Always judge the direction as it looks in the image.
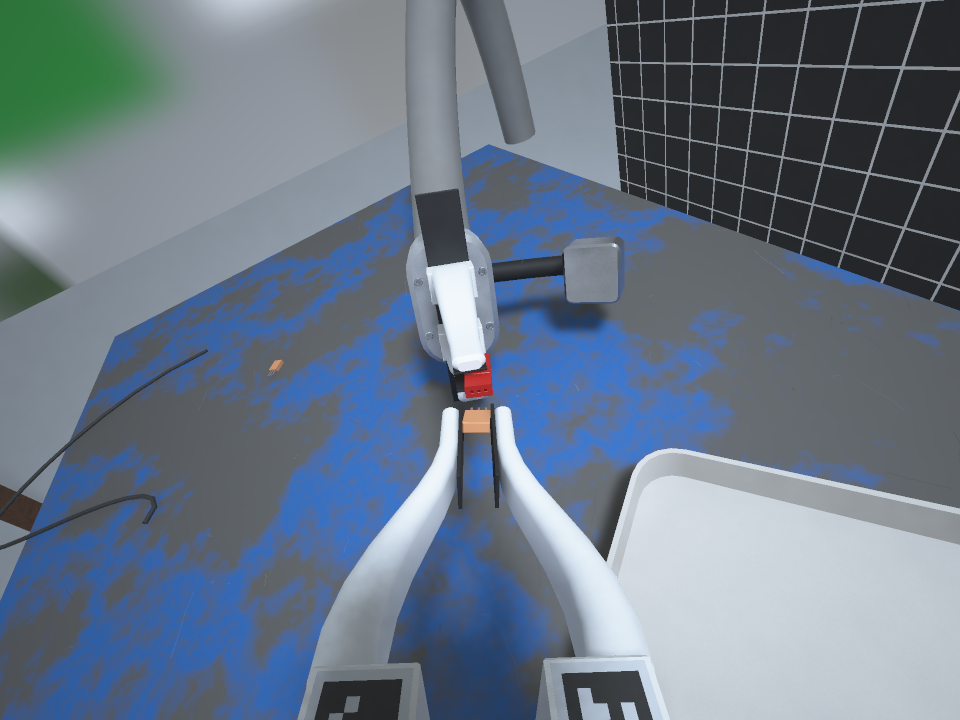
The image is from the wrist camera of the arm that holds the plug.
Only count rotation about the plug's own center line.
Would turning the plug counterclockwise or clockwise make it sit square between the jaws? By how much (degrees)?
Counterclockwise, 1°

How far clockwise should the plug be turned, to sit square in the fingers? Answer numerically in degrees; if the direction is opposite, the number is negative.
-1
